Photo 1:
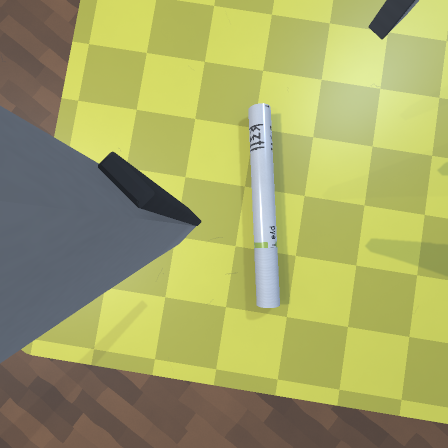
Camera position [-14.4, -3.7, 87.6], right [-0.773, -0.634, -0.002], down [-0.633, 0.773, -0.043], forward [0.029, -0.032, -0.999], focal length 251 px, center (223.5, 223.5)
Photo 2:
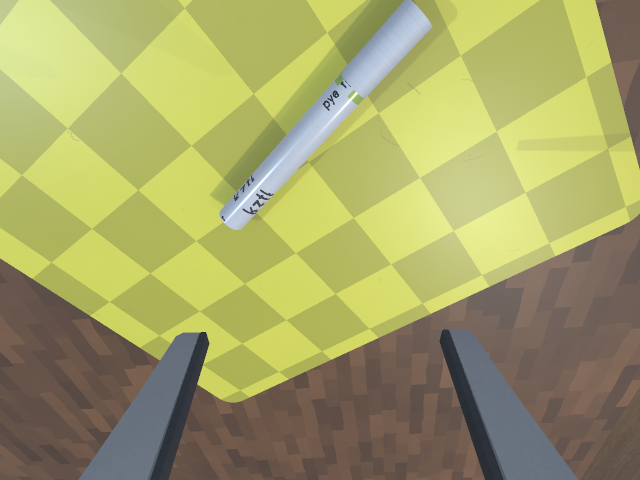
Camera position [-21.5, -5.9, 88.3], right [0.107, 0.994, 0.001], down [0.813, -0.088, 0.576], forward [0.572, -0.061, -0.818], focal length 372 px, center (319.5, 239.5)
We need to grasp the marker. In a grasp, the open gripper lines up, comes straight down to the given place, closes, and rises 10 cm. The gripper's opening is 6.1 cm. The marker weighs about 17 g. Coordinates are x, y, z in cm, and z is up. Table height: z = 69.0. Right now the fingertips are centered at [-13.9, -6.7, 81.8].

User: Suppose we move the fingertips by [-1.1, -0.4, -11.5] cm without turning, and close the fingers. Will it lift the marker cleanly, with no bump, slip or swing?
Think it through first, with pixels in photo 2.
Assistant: Open fingertips: [250, 141] and [371, 140]
Their height above the table: 1.2 cm
Way in: clear.
The fingers overlap it by 0.4 cm from their tips.
They meet a corner or a slope.
That's too steep for friction to hold.
Answer: No.

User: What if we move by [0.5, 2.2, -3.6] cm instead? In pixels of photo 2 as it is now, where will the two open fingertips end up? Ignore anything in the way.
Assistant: [300, 260] and [477, 258]
